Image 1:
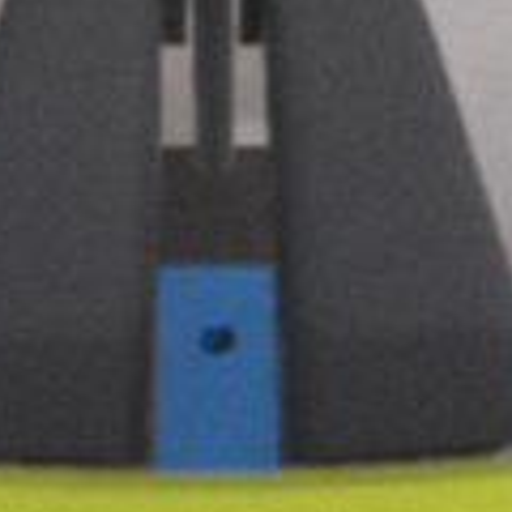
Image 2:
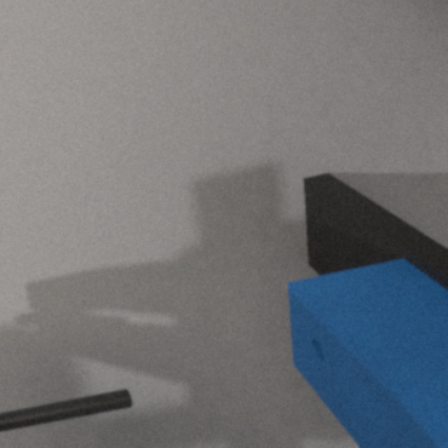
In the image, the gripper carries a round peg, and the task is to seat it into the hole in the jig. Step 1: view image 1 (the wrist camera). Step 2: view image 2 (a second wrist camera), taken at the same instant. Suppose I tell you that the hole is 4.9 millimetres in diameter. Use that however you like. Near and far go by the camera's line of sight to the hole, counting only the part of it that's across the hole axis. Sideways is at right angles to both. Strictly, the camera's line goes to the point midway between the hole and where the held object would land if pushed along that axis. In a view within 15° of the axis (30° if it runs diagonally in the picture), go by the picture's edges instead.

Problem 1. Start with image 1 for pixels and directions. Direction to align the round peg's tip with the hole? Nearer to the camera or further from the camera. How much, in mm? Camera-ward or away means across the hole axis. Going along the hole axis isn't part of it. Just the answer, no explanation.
Further, 3 mm
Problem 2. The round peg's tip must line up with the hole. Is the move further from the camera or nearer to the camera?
Further
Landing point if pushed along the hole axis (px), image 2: (326, 360)
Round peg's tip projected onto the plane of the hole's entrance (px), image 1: (217, 361)
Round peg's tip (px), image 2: (130, 397)
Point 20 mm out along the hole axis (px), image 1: (215, 260)
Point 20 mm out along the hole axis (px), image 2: (230, 367)
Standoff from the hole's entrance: 45 mm
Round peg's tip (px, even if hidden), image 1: (214, 166)
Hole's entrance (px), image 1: (216, 339)
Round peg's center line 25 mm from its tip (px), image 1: (212, 23)
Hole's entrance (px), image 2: (317, 350)
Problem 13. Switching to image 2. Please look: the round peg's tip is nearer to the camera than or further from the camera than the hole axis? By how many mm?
Nearer, 3 mm
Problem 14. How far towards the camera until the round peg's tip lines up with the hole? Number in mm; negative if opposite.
-3
